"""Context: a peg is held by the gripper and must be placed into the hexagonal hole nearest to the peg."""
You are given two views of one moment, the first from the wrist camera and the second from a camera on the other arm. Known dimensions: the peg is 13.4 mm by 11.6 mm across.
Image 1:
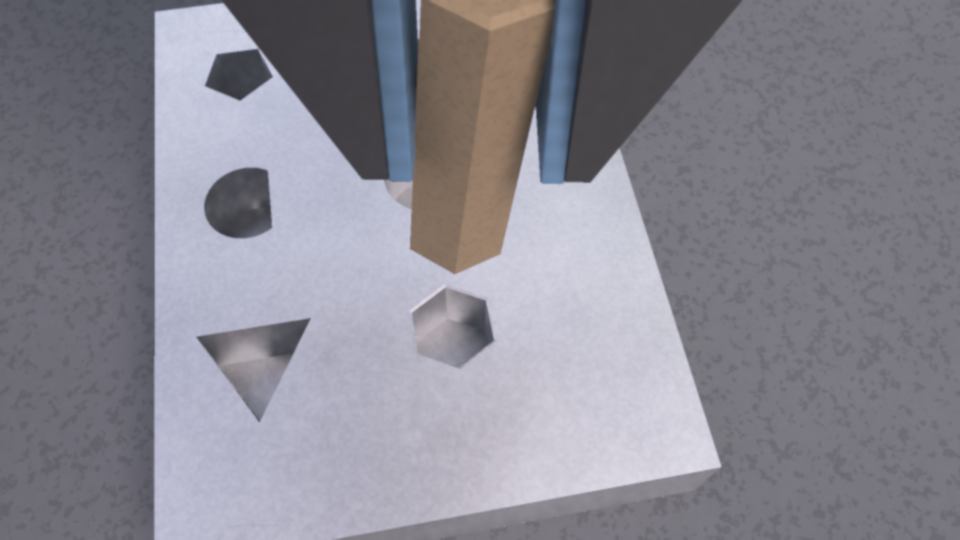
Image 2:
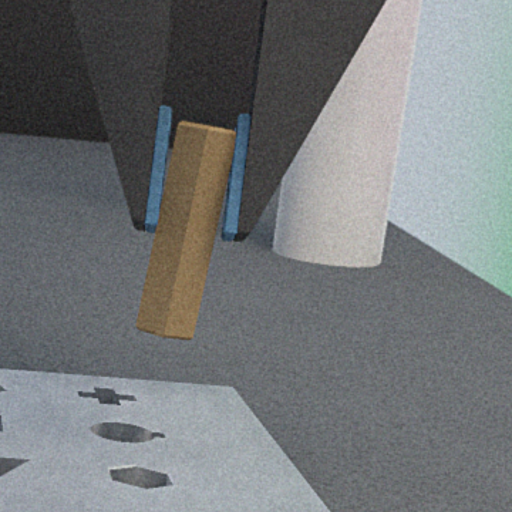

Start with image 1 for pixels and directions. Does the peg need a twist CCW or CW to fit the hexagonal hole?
It needs an 11° twist CCW.
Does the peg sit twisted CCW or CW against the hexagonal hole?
It sits twisted 11° CW.
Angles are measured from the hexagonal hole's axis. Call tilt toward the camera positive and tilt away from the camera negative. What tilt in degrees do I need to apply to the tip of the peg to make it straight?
-3°
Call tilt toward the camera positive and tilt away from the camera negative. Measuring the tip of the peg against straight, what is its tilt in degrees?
+3°
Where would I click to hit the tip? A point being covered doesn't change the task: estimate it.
[455, 232]
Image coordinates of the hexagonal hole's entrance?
[452, 325]
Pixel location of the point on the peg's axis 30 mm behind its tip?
[477, 68]
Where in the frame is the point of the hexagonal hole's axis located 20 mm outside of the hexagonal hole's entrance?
[449, 270]
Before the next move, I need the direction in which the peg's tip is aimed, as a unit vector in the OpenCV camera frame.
[-0.09, 0.50, 0.86]
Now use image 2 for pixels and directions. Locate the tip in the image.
[163, 332]
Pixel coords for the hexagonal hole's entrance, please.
[141, 476]
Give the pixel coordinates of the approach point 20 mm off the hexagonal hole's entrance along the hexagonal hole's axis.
[152, 383]
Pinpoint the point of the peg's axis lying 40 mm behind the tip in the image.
[206, 135]
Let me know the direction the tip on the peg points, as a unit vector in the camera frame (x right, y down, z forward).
[-0.18, 0.96, 0.20]
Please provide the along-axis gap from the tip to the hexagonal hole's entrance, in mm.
30.8 mm
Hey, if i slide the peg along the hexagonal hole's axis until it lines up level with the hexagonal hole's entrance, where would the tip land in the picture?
[145, 476]
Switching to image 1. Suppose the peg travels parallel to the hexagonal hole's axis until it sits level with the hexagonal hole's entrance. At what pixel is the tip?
[458, 325]
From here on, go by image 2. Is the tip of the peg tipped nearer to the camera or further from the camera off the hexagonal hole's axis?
Nearer
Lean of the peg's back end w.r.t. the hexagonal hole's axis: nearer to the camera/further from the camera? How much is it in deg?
Further, 3°
